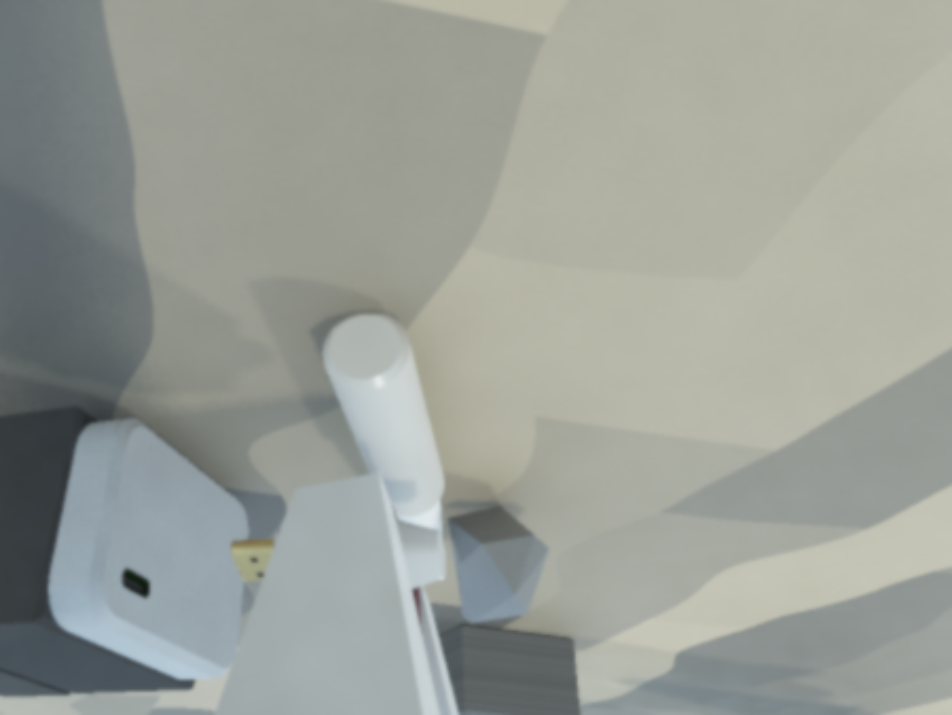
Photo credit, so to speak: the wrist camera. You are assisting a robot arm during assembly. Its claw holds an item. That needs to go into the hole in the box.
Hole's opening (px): (136, 583)
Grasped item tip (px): (237, 561)
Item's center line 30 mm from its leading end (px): (436, 553)
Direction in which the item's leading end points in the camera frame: [-0.97, 0.10, 0.20]
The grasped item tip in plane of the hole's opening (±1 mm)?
No
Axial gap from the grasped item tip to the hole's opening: 1.7 cm
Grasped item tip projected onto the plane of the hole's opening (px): (138, 568)
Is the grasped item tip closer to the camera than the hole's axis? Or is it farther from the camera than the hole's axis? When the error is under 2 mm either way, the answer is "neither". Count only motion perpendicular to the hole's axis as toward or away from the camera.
neither
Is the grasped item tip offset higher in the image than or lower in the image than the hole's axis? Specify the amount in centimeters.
Higher, 0.2 cm
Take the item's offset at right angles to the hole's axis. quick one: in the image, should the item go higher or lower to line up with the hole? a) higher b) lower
b
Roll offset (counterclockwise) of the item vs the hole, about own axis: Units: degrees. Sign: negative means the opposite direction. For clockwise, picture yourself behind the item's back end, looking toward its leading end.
-18
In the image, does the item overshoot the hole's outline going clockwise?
Yes.
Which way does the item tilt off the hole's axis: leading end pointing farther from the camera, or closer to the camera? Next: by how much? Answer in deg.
Closer, 6 degrees
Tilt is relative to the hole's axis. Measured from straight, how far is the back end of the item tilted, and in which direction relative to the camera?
6°, away from the camera
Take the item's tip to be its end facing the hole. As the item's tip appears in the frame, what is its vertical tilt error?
Tip tilted up
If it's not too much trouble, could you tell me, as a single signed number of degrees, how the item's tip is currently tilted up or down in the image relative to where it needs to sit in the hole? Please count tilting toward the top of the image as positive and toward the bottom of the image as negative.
+2°
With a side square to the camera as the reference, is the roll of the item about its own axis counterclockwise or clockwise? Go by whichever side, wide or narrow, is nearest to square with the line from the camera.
Clockwise
